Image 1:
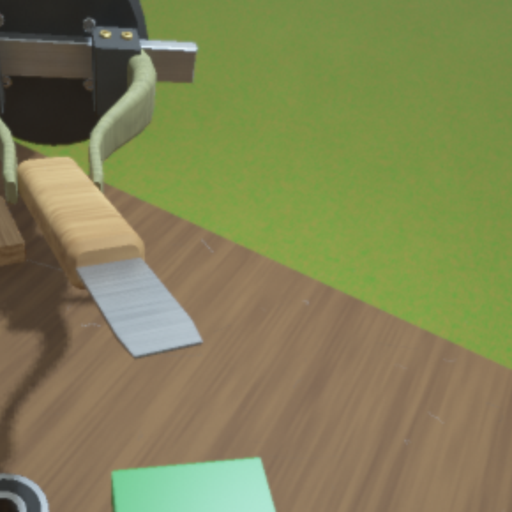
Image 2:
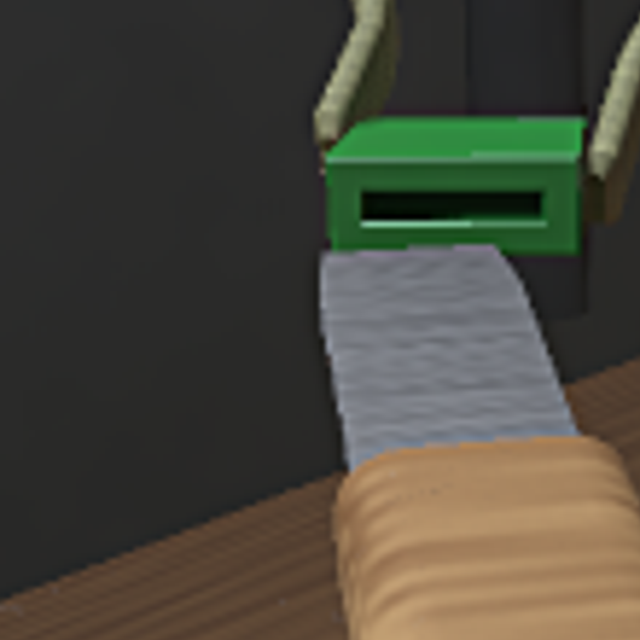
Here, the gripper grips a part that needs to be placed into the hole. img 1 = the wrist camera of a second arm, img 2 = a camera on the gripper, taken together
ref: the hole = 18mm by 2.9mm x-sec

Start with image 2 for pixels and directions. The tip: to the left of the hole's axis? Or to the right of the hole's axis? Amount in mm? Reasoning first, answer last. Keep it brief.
Tip at [408, 252], hole at [454, 207]
Gap along the axis ≈ 28.4 mm
Pushed straight in, it lands at [438, 196]
Its miss has a component of 15.4 px to the left
Scale that way ≈ 10.01 px/mm
Offset = 15.4 / 10.01 = 1.5 mm
=> left, 1.5 mm
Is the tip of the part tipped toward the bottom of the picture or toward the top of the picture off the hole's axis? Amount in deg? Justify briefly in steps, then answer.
Tip at [408, 252]
50 mm back along its center line: [504, 593]
If it were straight, that would be at [323, 415]
The difference has a component of 194.3 px toward the bottom of the picture
At about 15.02 px/mm, that's 194.3 / 15.02 = 12.9 mm
Its back end leans asin(12.9 / 50) = 15° that way, so its tip points toward the top of the picture
=> up, 15°
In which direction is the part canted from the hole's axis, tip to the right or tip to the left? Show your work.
Tip at [408, 252]
50 mm back along its center line: [504, 593]
If it were straight, that would be at [323, 415]
The difference has a component of 169.2 px to the right
At about 15.88 px/mm, that's 169.2 / 15.88 = 10.7 mm
Its back end leans asin(10.7 / 50) = 12° that way, so its tip points to the left
=> left
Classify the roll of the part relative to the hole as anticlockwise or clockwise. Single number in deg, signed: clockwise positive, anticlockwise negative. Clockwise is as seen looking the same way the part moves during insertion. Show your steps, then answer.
Across its tip, its midline runs from [322, 257] to [493, 247]
Matched to the hole, that would run from [322, 259] to [493, 246]
So it's rolled about 1° clockwise
=> 1
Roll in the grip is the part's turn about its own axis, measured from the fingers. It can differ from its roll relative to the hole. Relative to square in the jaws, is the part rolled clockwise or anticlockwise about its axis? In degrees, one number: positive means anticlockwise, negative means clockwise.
-3
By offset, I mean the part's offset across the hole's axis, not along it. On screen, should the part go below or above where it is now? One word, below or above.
below
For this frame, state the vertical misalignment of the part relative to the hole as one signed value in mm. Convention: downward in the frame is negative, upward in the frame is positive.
+1.1 mm
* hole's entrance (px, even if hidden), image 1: [184, 477]
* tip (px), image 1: [169, 350]
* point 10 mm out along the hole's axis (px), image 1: [175, 429]
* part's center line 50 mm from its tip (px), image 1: [97, 249]
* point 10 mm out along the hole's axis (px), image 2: [445, 225]
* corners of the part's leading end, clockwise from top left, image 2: [322, 253], [493, 243], [493, 251], [322, 261]
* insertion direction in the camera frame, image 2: [-0.01, -0.30, 0.95]
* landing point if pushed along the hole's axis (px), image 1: [193, 473]
